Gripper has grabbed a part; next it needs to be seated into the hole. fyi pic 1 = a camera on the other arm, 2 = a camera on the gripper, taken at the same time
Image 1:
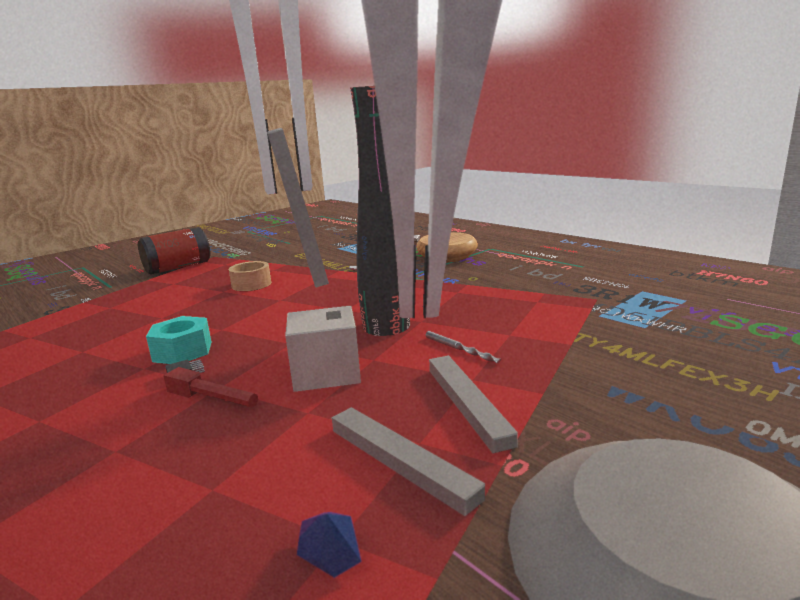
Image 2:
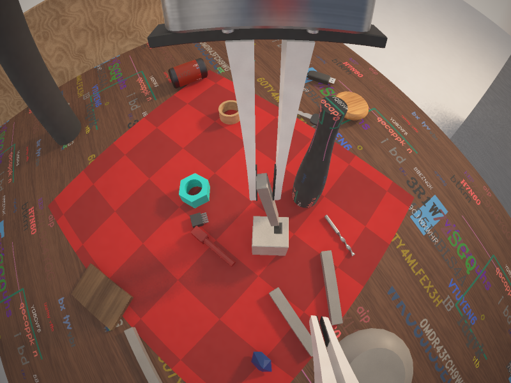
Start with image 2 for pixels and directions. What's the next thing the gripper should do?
Swing the part's tail end 9 degrees to the right and 4 degrees further from the camera, pivoting on its tip. Roll it 4 degrees clockwise, as seen from its tail end. Move the part 4.4 mm to the right. Then push it straight in.
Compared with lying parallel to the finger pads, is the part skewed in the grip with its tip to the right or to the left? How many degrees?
10 degrees right
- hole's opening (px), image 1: x=333, y=315
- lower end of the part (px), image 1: x=321, y=282
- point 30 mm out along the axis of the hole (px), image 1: x=327, y=261
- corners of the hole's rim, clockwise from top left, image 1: x=325, y=312, x=340, y=310, x=341, y=318, x=326, y=320
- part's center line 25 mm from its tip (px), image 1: x=307, y=237
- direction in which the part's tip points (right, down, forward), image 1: [0.22, 0.89, 0.40]
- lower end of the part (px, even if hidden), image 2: x=274, y=220
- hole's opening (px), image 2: x=278, y=228
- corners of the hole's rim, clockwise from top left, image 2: x=274, y=222, x=282, y=222, x=282, y=234, x=273, y=233
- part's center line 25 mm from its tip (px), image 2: x=271, y=210
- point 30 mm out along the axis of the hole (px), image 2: x=280, y=216
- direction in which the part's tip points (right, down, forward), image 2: [0.17, 0.42, 0.89]
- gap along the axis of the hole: 18.6 mm
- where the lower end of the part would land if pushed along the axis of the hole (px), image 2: x=273, y=227
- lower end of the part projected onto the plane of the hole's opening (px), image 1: x=325, y=315
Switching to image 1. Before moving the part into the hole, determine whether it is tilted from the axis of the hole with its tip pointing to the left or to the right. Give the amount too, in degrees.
10 degrees right
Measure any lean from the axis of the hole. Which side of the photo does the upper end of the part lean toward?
The left.
